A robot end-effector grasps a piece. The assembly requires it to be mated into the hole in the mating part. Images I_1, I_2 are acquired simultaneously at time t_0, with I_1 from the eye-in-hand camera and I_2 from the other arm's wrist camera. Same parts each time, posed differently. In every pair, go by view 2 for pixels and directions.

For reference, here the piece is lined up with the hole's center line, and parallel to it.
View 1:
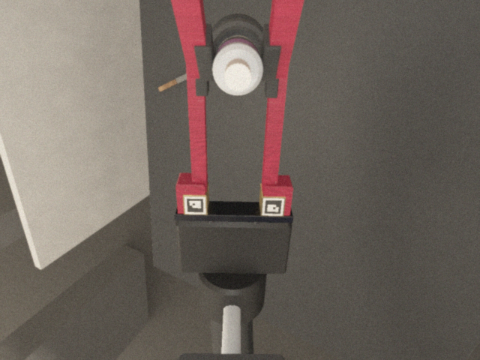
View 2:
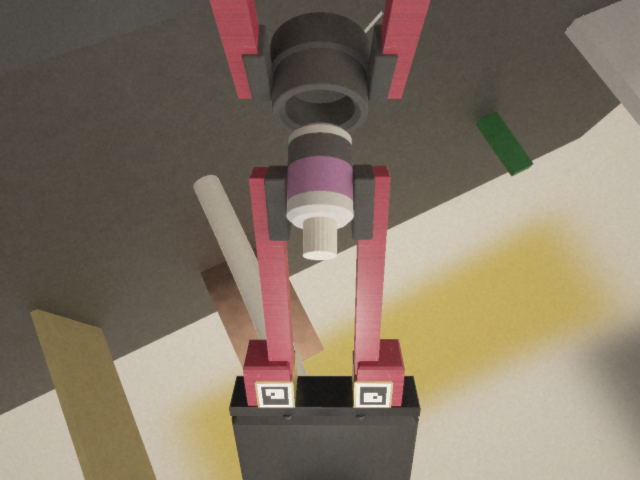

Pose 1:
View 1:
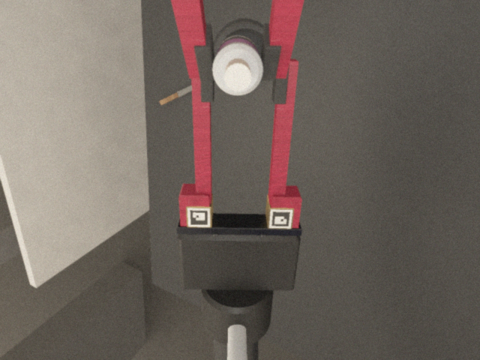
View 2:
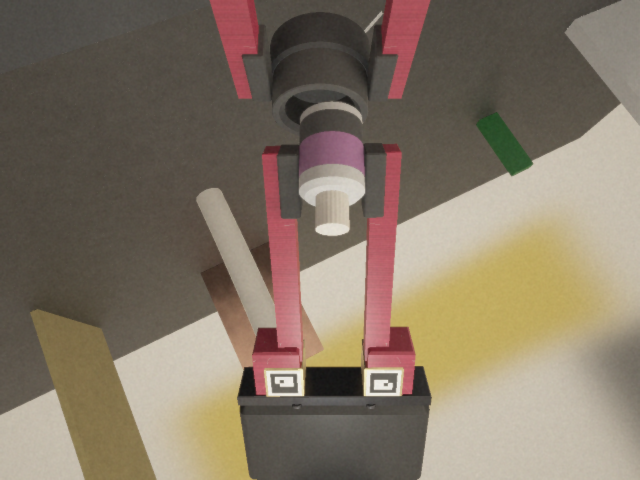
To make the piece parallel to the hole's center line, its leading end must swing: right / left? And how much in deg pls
0°
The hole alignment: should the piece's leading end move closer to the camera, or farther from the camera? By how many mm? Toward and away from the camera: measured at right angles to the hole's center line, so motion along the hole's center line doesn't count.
0.5 mm closer
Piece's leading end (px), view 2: (330, 116)
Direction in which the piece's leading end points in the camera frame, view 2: [0.00, -0.94, 0.34]

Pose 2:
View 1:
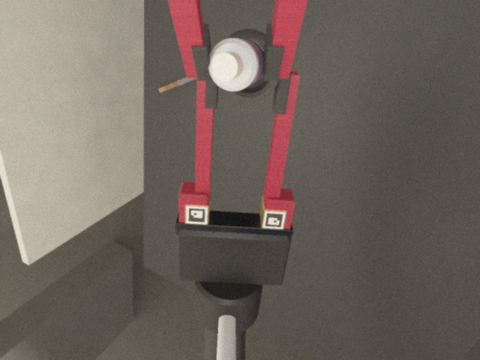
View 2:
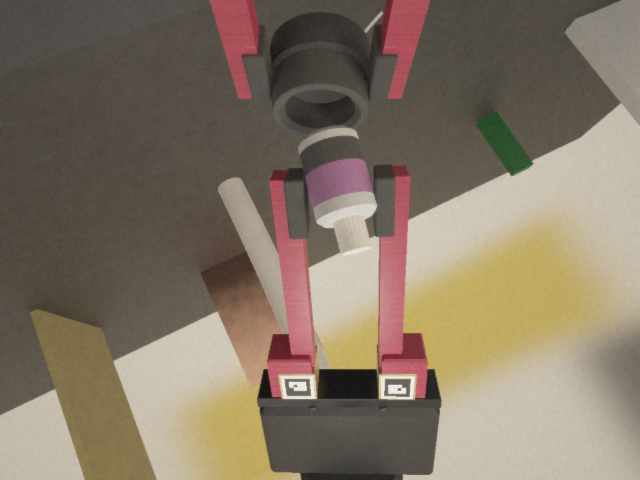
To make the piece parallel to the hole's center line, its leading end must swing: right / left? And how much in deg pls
14° right
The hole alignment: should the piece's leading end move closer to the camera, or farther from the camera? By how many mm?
5.9 mm closer
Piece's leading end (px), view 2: (326, 137)
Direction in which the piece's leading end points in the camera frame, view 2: [-0.24, -0.96, 0.17]

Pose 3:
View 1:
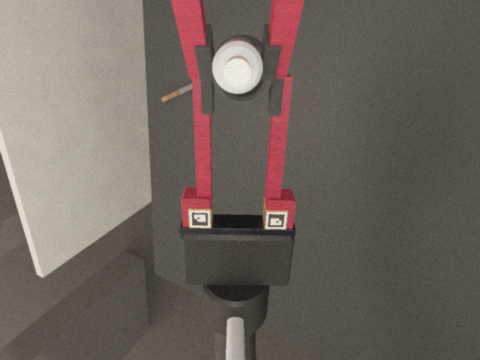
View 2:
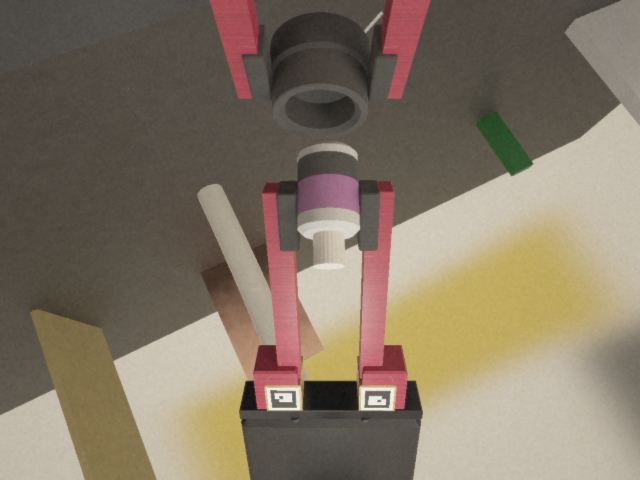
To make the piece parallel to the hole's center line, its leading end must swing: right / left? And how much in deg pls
1° right
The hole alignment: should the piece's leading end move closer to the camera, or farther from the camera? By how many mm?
10.3 mm closer
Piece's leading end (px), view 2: (327, 152)
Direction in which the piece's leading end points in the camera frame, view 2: [-0.01, -0.97, 0.25]
